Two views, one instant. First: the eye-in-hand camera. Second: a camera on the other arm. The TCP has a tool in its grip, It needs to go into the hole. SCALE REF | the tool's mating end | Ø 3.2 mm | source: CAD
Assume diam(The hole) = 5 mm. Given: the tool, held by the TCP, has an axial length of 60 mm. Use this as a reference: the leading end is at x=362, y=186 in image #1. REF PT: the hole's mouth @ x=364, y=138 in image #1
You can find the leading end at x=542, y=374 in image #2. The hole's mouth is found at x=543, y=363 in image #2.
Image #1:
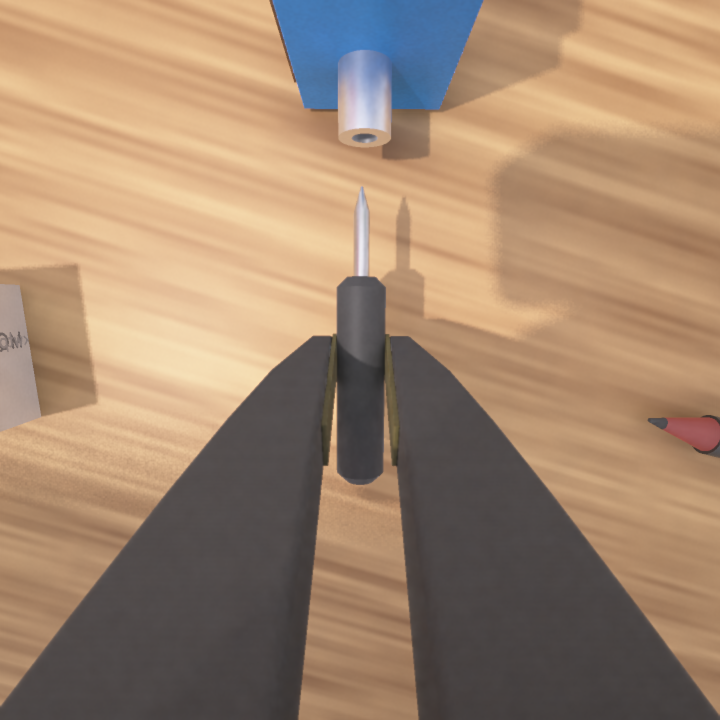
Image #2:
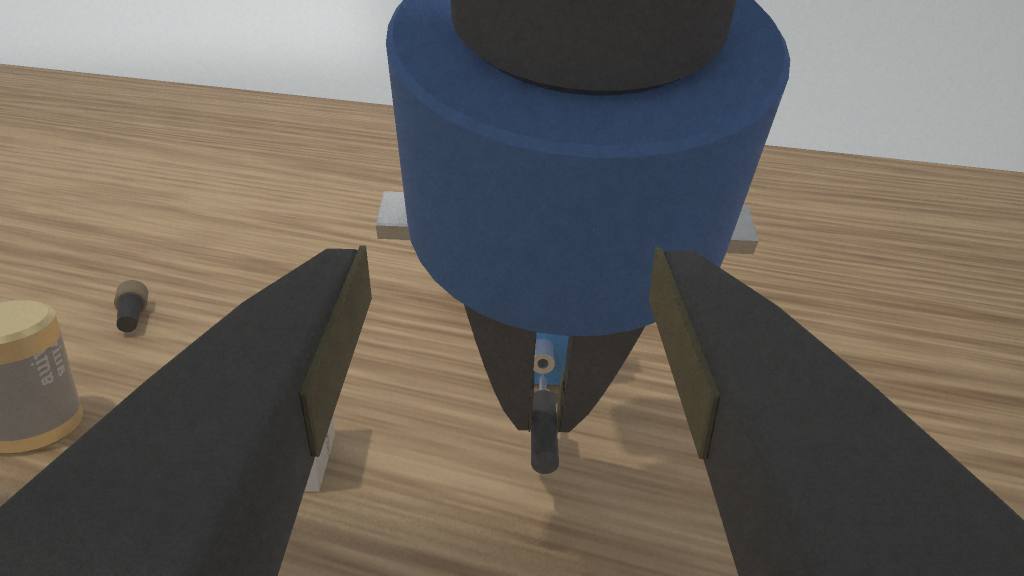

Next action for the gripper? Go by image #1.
It's lined up and straight, so guide it straight in.
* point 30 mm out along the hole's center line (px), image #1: x=364, y=294
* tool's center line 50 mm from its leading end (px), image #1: x=360, y=435
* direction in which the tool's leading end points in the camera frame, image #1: [0.01, -0.99, -0.13]
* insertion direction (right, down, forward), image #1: [0.00, -0.99, -0.13]
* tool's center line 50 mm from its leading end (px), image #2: x=544, y=449
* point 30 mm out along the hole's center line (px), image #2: x=544, y=403
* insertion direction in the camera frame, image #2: [0.02, -0.43, 0.90]
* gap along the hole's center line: 0.91 cm
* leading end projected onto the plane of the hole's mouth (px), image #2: x=541, y=362
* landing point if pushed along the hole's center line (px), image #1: x=362, y=137
